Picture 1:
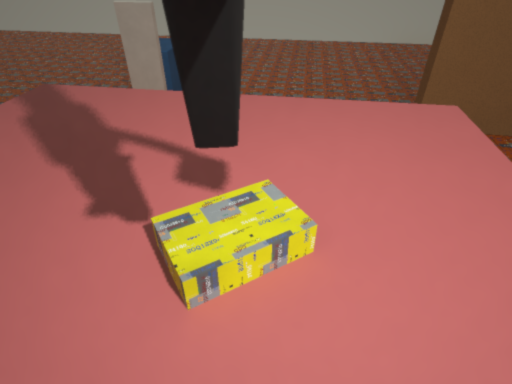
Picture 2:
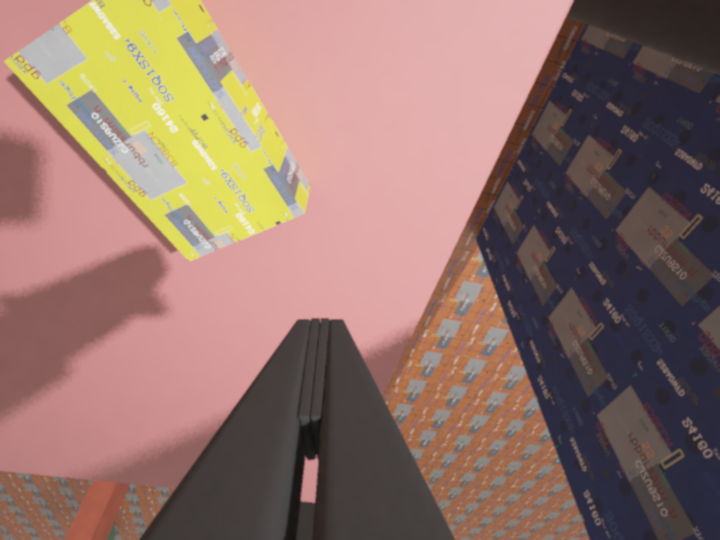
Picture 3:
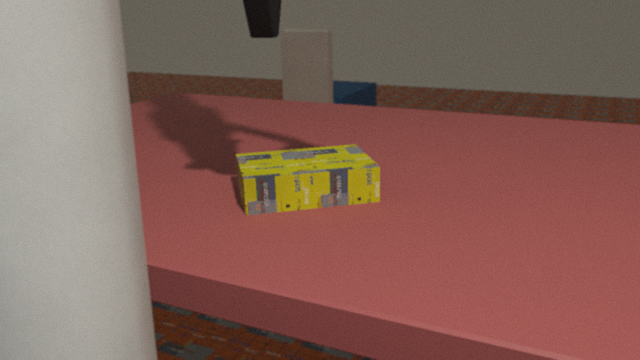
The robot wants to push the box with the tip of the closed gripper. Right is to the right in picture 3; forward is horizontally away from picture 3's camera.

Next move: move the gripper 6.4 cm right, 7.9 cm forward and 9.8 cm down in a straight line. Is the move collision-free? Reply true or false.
true
